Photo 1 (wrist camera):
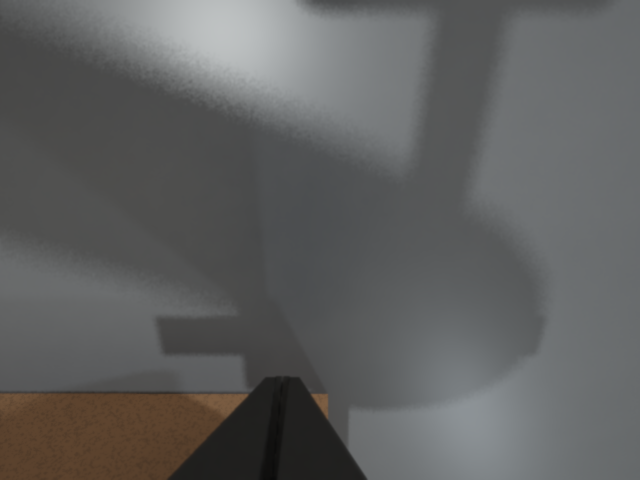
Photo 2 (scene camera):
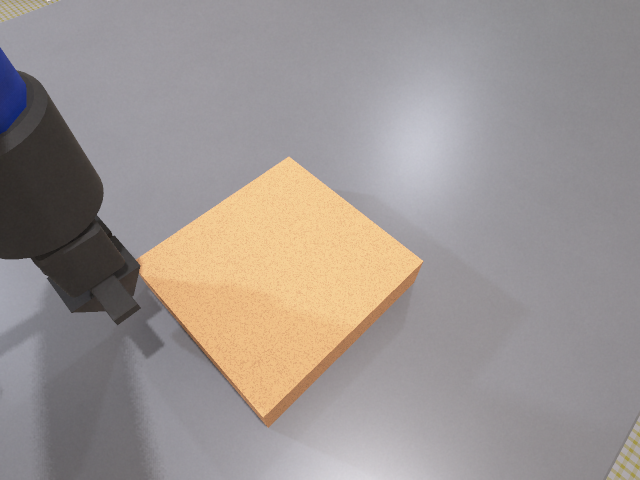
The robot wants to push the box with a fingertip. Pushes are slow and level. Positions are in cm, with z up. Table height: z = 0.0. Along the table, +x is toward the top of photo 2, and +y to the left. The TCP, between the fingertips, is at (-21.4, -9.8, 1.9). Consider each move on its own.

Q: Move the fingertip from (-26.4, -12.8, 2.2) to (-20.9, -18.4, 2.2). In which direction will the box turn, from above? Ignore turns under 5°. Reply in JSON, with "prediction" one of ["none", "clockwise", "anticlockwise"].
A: {"prediction": "none"}

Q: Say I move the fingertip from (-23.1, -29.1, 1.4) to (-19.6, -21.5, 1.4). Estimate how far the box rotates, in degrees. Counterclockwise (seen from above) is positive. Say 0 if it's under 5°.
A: 0

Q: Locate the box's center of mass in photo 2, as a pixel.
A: (279, 273)

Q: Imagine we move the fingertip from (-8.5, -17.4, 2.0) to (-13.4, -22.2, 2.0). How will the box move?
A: It slides, and turns clockwise by about 20° (seen from above).

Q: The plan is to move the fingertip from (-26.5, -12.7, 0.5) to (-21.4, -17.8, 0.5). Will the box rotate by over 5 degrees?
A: No

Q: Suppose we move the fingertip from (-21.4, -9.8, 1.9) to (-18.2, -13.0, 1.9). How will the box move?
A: It slides, and turns clockwise by about 15° (seen from above).

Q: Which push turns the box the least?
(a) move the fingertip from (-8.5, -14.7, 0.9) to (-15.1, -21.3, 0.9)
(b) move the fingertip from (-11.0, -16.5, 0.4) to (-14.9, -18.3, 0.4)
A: (b)

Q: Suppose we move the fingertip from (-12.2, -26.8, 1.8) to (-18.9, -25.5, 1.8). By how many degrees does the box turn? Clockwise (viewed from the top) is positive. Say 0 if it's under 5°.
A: 20

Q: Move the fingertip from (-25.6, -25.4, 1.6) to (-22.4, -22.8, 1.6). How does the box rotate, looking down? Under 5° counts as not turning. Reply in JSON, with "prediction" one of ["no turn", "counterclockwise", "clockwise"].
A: {"prediction": "no turn"}

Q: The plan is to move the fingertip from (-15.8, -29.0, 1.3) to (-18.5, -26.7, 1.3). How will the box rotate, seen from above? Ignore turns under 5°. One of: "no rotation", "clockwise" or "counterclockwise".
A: clockwise

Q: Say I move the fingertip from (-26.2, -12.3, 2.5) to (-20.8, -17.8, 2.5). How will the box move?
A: It slides along with almost no turn.

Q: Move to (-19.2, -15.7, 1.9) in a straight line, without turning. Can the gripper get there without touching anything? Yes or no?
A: No

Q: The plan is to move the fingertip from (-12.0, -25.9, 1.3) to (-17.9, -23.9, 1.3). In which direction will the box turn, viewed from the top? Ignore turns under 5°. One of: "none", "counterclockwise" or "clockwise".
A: clockwise
